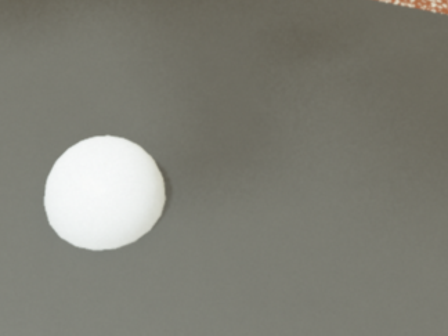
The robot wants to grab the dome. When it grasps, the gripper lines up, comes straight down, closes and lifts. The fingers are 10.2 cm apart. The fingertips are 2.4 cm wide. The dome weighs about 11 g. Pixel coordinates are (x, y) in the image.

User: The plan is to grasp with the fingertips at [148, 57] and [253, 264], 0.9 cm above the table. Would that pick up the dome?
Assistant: No
